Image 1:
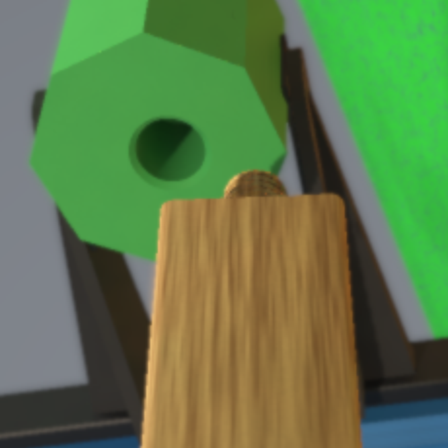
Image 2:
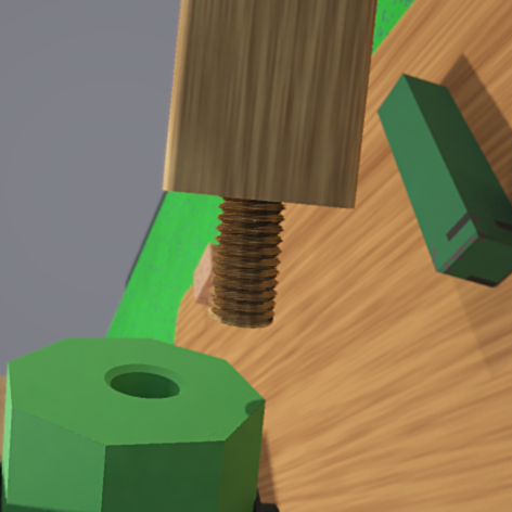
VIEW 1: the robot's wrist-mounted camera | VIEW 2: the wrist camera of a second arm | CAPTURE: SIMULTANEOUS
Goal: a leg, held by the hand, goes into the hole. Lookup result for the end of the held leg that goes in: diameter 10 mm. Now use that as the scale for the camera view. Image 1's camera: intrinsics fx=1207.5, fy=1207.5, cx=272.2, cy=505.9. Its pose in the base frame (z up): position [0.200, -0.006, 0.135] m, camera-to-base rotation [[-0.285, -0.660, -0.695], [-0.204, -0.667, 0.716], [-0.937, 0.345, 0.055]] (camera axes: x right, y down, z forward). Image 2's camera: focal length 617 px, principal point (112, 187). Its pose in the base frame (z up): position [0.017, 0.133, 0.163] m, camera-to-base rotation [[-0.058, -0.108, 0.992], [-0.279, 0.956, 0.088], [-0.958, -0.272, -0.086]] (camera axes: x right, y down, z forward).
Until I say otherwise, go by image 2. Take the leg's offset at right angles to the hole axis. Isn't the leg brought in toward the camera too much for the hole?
Yes

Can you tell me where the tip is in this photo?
(240, 318)

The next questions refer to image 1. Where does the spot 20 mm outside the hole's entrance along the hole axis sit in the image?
(162, 226)

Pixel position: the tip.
(256, 197)

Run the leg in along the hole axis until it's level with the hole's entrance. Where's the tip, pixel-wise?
(256, 155)

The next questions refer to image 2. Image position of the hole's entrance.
(145, 380)

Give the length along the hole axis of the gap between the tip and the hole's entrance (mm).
12.0 mm

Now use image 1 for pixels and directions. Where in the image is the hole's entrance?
(170, 153)

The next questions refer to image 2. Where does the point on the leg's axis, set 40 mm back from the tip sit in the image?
(268, 45)

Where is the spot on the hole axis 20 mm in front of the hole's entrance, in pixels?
(155, 254)

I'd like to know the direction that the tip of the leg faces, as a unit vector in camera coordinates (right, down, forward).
[-0.08, 0.99, 0.11]

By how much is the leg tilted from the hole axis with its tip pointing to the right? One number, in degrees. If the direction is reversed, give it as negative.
-1

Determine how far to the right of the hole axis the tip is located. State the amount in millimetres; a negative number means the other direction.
13.5

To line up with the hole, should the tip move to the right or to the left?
left

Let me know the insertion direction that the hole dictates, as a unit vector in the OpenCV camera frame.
[-0.07, 0.99, 0.10]

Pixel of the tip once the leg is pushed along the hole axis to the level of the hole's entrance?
(233, 395)

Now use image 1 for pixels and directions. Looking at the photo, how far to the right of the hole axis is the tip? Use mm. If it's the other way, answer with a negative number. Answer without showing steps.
13.5

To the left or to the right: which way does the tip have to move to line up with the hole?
left
